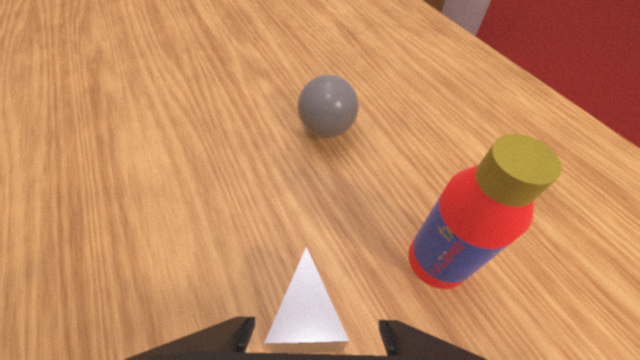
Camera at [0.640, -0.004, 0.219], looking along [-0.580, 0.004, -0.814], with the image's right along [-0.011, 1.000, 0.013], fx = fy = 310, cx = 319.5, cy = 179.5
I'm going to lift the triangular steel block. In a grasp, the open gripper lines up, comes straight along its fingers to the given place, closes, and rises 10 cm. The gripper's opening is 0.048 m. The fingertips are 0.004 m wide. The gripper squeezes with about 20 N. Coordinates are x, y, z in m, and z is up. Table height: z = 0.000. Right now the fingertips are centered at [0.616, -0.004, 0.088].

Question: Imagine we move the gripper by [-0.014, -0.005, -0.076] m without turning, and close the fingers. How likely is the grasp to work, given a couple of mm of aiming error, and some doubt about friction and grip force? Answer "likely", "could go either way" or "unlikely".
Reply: likely

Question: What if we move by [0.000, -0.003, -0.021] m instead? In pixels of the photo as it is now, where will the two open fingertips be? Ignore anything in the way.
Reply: [255, 330] and [363, 333]

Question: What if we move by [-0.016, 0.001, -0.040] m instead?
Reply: [273, 303] and [364, 305]
